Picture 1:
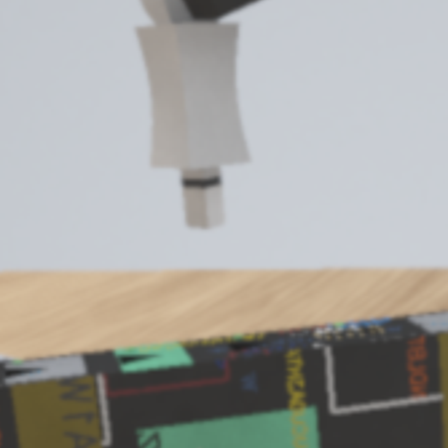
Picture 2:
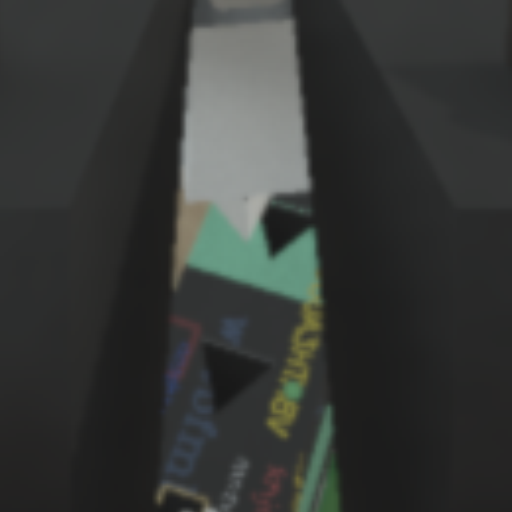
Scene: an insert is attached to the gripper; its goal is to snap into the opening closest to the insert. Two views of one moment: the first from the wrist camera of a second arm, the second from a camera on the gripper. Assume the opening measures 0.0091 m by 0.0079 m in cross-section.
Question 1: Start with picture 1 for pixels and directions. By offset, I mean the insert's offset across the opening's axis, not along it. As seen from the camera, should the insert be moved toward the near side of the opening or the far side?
far
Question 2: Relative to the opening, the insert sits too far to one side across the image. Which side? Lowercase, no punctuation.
left
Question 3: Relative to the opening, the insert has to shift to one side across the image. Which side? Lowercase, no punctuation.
right
